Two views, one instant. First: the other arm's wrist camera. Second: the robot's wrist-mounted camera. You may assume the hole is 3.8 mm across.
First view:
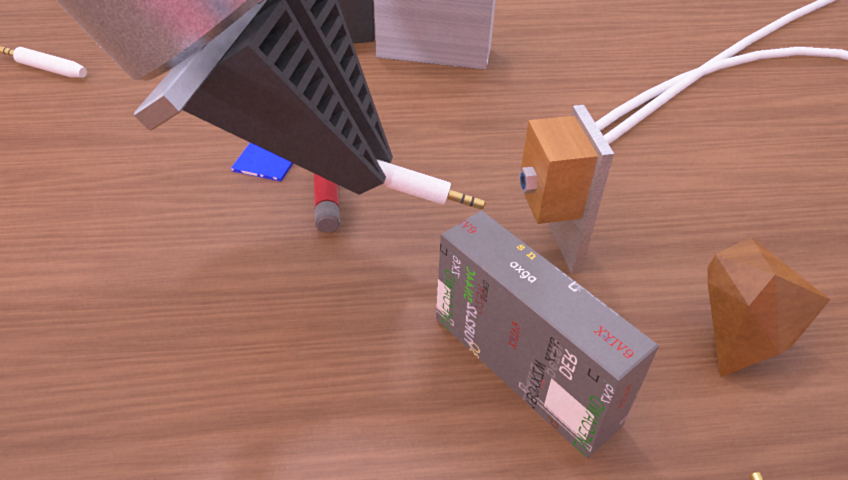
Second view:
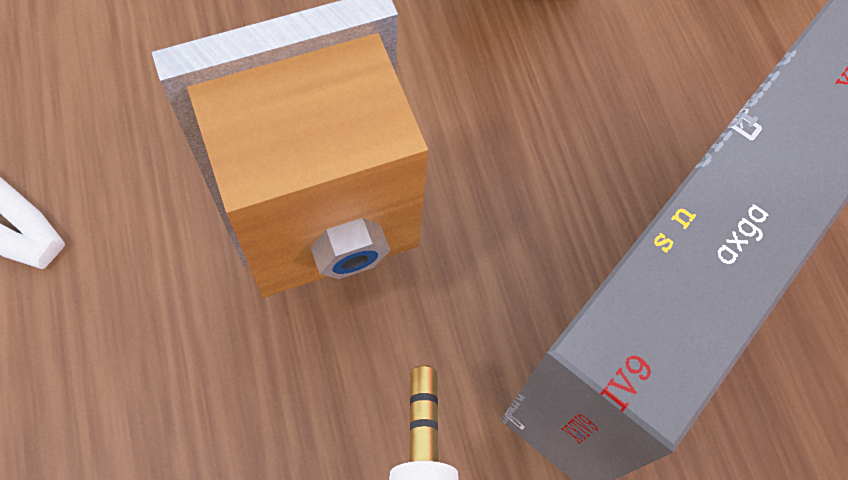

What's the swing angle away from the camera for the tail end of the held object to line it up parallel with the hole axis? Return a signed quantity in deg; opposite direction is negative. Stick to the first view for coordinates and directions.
-6.5
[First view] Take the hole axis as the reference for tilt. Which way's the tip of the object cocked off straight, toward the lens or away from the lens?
Toward
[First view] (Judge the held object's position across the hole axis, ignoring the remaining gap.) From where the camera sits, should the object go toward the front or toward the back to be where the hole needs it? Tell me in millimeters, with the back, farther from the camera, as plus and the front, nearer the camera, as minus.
-1.0 mm
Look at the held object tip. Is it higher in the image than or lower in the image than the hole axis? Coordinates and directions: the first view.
lower
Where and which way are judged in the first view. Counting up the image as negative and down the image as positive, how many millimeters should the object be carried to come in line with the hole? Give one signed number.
-7.2 mm
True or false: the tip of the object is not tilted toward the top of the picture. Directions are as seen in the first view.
True
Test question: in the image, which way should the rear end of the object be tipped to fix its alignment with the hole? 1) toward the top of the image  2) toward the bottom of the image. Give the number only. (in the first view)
2
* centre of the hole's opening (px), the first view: [523, 181]
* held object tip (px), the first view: [484, 205]
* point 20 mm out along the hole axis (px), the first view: [469, 187]
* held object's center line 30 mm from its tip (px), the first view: [404, 180]
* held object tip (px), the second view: [423, 369]
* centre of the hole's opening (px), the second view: [355, 262]
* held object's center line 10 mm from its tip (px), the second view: [423, 442]
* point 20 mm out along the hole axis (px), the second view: [408, 407]
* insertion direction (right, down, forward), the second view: [-0.35, -0.87, 0.35]
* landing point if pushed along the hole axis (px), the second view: [385, 268]
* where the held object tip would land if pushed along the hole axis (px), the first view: [524, 200]
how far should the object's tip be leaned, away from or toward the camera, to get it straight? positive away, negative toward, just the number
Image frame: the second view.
-16.3°
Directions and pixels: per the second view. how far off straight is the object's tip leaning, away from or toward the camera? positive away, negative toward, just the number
+16.3°
